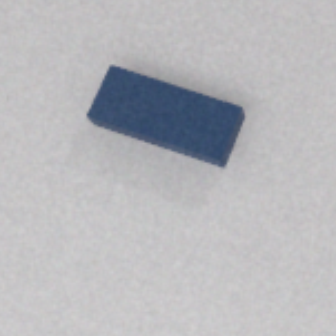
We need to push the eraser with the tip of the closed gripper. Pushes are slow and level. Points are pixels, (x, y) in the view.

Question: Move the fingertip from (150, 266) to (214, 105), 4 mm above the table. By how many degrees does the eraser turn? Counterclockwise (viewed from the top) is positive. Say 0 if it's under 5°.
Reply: 48

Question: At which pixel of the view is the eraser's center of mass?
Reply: (167, 116)
